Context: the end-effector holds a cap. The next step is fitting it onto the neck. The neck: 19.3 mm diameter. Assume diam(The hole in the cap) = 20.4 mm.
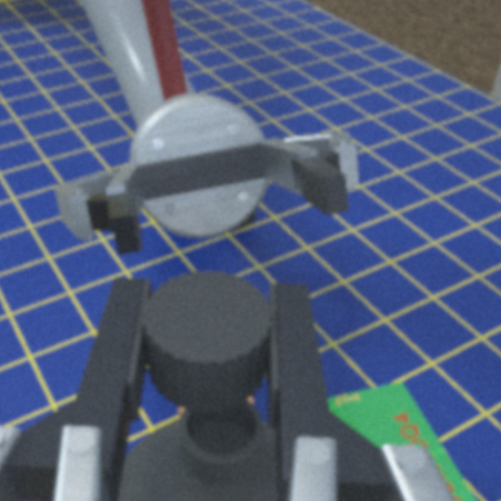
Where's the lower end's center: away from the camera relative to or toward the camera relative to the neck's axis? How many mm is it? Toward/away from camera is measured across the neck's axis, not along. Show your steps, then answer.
Lower end at (207, 363), neck at (221, 424)
Gap along the axis ≈ 15.8 mm
Pushed straight on, it lands at (207, 407)
Its miss has a component of 16.6 px away from the camera
Scale that way ≈ 3.62 px/mm
Offset = 16.6 / 3.62 = 4.6 mm
Final answer: away, 4.6 mm

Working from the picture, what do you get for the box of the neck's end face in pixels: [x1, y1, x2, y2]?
[178, 390, 263, 461]

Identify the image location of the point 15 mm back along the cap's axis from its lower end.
(207, 315)

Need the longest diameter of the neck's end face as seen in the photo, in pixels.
85 px

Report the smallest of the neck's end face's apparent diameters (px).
71 px

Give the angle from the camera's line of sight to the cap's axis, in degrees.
40°

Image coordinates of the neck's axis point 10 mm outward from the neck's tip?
(221, 397)

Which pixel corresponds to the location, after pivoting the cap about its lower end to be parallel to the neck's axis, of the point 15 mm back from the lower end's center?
(207, 315)
